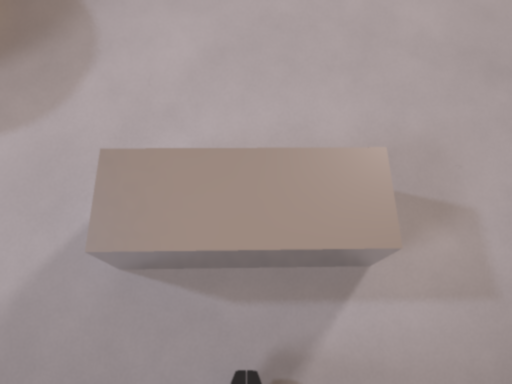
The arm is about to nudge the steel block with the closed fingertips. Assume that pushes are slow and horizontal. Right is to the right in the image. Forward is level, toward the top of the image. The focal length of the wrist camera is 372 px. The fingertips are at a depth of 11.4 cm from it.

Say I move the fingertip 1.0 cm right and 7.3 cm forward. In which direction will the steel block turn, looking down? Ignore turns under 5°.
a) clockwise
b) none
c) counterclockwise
c

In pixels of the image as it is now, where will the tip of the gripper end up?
(273, 163)

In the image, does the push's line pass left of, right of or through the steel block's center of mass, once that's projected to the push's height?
Right of it

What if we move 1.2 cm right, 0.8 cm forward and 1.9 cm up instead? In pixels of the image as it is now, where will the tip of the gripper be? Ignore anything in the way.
(292, 355)

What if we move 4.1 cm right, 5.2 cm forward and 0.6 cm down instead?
(357, 222)
